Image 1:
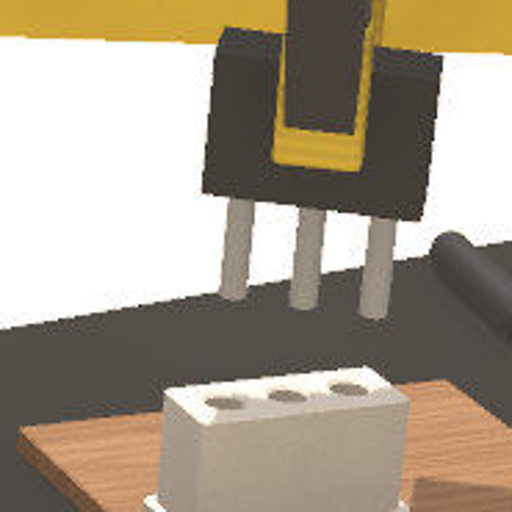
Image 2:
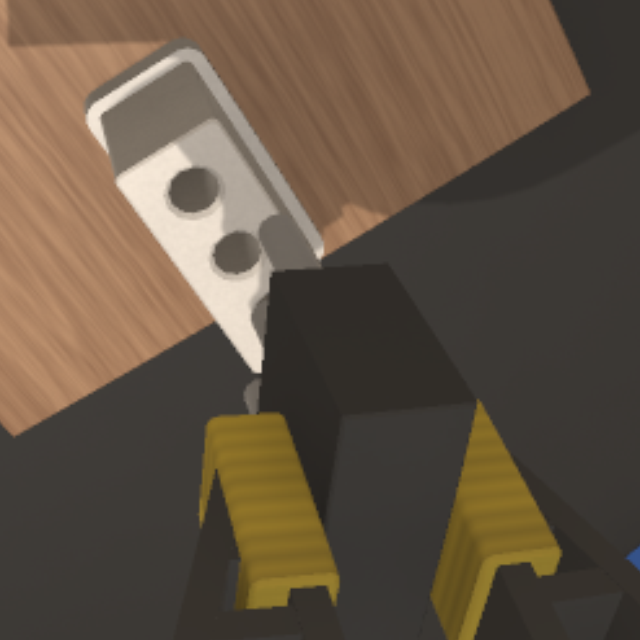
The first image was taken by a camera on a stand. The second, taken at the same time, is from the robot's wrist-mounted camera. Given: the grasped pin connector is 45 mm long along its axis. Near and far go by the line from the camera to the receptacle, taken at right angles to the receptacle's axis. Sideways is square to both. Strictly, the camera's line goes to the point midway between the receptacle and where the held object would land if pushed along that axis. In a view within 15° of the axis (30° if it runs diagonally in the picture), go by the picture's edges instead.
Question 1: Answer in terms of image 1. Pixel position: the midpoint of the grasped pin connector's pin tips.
(302, 304)

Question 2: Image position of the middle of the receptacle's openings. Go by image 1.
(287, 393)

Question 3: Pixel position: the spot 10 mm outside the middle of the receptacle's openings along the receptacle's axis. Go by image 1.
(292, 339)

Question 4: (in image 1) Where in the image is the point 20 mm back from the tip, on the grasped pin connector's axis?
(314, 194)

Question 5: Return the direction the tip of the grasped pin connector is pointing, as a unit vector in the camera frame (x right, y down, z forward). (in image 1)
[-0.09, 0.92, 0.39]

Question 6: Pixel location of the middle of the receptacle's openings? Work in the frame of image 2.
(238, 255)

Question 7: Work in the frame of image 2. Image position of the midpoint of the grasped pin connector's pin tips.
(269, 315)

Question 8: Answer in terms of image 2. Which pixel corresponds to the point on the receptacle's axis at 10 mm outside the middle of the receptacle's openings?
(253, 294)

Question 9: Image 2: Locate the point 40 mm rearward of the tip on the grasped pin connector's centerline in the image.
(365, 528)

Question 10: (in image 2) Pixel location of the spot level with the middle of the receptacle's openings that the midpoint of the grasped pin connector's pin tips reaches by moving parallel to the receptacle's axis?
(242, 248)

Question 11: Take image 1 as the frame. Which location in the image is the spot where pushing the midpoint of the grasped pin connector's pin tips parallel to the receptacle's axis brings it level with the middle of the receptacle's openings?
(294, 395)

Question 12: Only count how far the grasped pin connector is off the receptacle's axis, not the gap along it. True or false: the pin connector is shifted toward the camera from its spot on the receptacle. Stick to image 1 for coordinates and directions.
True

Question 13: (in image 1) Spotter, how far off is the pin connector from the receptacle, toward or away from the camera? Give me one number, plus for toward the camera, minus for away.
+0.6 mm

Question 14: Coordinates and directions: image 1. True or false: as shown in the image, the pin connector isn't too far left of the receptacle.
True

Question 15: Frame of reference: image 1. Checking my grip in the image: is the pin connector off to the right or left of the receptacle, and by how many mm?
Right, 1.1 mm

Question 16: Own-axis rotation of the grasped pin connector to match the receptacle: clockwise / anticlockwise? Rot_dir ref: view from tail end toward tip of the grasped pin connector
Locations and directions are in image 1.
anticlockwise

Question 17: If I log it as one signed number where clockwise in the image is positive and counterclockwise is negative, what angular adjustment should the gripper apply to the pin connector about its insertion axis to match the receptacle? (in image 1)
-33.2°

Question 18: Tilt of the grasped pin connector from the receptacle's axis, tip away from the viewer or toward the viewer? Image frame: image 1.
away

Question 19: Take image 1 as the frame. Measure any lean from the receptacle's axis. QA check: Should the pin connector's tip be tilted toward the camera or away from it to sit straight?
The tip should be tilted 1.9° toward the camera.

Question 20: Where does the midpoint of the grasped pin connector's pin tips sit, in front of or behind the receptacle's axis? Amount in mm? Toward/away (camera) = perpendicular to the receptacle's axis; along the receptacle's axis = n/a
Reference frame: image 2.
in front, 0.9 mm

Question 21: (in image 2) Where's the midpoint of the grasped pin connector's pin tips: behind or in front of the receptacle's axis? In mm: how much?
in front, 0.9 mm
